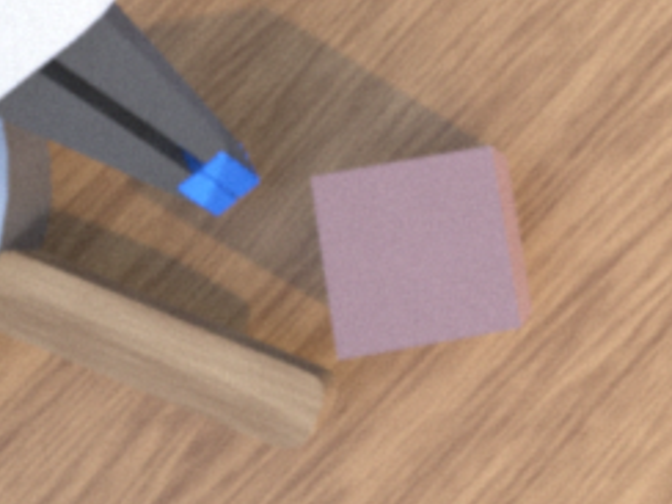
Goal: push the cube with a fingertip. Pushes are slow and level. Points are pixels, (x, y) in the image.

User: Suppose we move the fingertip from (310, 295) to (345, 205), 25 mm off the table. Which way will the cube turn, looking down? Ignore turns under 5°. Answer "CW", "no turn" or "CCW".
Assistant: CW
